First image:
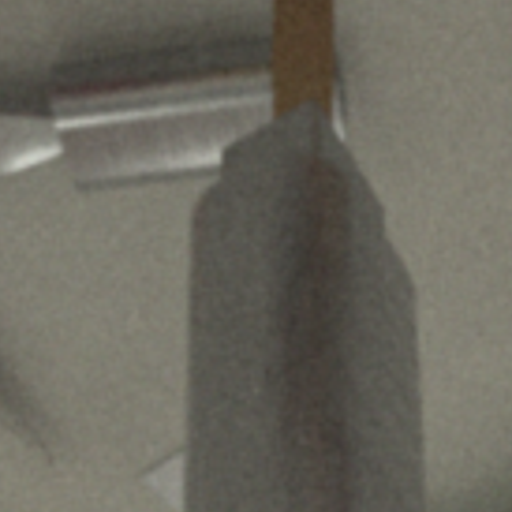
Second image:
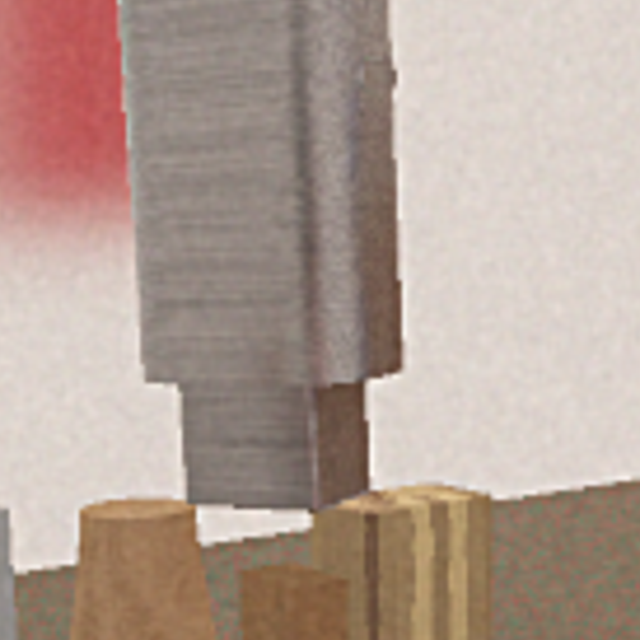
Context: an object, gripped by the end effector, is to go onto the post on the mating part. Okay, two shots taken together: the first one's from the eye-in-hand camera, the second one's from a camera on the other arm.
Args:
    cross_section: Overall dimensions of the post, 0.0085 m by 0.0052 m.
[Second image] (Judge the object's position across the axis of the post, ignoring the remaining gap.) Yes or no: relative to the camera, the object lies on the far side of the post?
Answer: Yes

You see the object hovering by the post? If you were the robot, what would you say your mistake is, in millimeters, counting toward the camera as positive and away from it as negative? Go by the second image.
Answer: -1.2 mm

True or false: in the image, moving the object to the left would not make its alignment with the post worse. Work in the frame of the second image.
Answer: False
